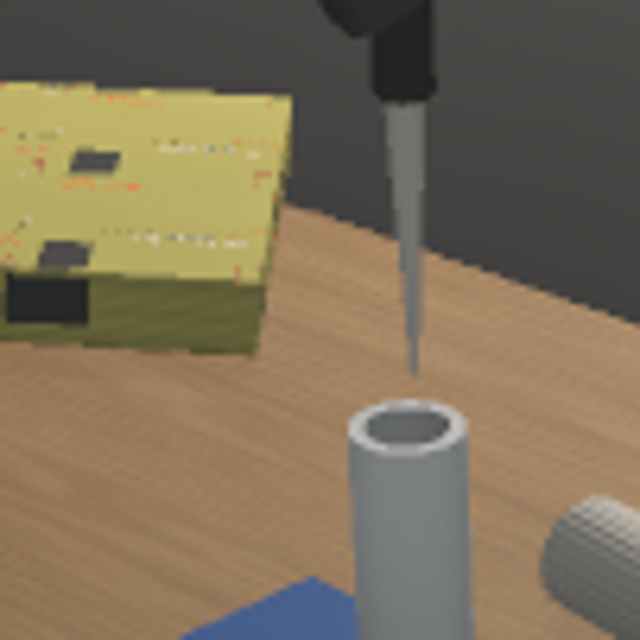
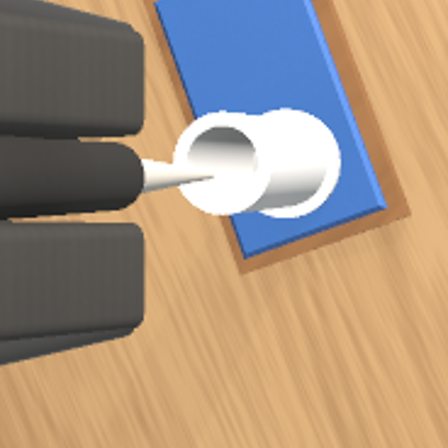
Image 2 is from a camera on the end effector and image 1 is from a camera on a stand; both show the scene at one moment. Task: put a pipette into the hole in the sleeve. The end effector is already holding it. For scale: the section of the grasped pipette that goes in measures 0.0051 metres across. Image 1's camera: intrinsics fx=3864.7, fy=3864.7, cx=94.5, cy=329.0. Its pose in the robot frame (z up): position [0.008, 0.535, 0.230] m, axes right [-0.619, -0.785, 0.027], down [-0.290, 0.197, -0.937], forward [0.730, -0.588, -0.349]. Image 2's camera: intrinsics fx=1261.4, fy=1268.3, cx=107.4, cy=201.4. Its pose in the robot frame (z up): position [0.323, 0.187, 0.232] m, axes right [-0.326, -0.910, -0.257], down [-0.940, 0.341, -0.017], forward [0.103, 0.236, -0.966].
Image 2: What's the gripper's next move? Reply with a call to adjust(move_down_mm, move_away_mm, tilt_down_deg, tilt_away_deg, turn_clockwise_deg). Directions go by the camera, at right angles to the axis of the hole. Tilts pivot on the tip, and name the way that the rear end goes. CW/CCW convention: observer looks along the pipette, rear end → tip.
adjust(-1.7, 0.7, 0, 0, 0)
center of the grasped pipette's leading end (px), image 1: (414, 376)
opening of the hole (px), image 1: (407, 426)
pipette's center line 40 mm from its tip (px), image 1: (403, 83)
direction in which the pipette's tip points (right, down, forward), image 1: [0.07, 0.91, 0.42]
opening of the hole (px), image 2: (221, 163)
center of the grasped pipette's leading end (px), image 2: (211, 175)
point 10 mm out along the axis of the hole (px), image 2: (201, 163)
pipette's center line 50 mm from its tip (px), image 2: (75, 177)
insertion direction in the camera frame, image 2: [0.37, -0.03, 0.93]
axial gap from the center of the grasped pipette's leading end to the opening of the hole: 8 mm
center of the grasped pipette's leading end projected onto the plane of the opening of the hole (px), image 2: (226, 174)
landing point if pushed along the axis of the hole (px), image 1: (417, 431)
